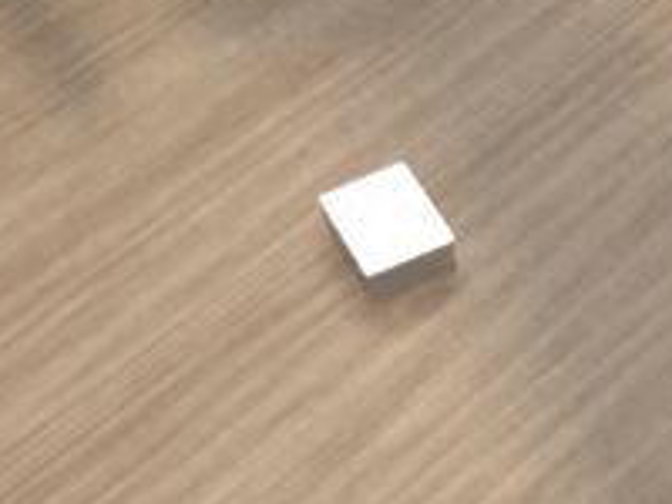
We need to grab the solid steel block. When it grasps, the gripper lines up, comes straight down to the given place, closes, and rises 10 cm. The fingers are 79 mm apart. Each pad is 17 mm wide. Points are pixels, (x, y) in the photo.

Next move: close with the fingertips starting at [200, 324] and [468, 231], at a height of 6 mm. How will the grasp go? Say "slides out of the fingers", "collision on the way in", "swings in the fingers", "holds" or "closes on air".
holds
